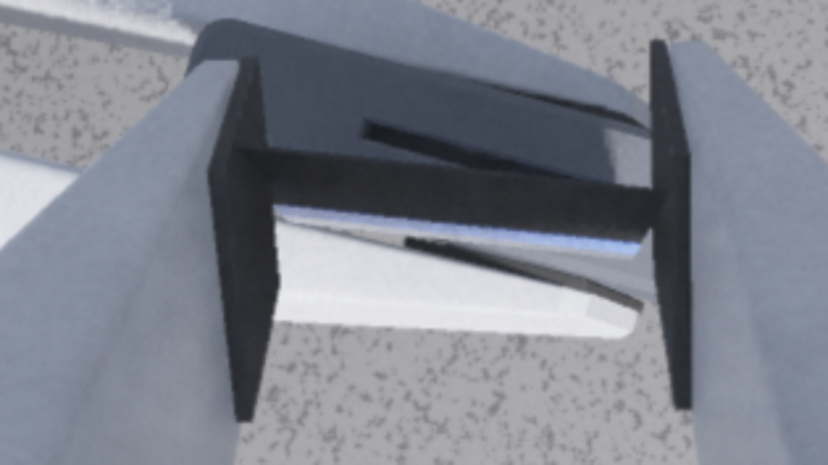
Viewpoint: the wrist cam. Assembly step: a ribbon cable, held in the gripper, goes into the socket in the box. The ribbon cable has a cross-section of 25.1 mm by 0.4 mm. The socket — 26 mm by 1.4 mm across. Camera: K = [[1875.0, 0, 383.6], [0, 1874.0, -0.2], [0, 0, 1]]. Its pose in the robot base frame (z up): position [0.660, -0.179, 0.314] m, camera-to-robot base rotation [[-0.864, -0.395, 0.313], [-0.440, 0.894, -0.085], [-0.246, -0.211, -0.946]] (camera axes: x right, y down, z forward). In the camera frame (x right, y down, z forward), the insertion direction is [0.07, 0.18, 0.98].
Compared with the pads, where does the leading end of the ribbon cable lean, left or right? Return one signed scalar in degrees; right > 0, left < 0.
-1

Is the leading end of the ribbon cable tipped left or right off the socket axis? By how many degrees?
0 degrees

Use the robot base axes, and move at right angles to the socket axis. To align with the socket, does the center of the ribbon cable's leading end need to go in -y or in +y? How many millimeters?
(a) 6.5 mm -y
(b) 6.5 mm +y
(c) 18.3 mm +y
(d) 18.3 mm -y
a

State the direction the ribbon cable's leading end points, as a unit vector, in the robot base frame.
[0.16, 0.09, -0.98]

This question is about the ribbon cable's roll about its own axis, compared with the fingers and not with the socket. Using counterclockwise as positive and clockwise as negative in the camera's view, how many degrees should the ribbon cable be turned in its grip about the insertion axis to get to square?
+8°

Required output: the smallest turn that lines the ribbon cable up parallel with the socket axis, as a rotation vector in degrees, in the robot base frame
[-3, -1, -1]

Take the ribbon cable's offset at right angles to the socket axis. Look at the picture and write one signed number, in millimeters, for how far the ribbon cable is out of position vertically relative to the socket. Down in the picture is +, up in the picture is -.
+4.6 mm

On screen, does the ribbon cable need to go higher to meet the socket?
Yes

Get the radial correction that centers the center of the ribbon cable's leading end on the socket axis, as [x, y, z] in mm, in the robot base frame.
[-2.8, -6.5, -0.8]

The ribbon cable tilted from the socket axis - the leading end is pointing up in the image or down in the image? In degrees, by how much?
3 degrees down

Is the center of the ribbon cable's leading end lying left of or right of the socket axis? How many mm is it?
5.5 mm left

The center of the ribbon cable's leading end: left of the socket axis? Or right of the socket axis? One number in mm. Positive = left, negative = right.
5.5

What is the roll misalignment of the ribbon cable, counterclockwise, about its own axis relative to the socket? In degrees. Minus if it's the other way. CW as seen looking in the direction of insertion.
9

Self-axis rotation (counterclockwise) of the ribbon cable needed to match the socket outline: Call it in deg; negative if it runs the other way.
-9
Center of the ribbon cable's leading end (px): (459, 237)
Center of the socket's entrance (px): (533, 175)
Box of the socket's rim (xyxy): [361, 120, 709, 232]
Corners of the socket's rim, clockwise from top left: (366, 120), (709, 214), (705, 232), (361, 138)
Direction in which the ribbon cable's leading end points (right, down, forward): [0.07, 0.23, 0.97]

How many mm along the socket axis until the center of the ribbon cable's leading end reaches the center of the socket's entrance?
Can't tell exactly from nearly end-on: about 0 to 6 mm. A look from the side would settle it.
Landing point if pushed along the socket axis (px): (459, 238)
